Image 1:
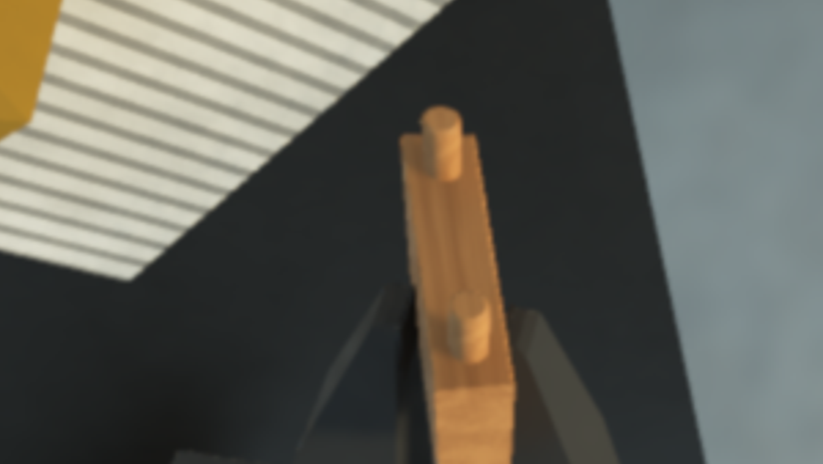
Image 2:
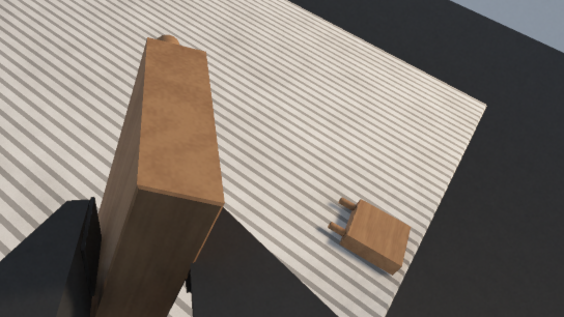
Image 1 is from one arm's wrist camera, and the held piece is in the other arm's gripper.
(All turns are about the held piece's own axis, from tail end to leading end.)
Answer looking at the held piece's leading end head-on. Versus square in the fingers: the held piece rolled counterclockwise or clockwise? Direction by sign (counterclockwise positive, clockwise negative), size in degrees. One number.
20
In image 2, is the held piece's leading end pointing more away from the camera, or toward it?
away
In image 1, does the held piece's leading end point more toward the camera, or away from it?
toward
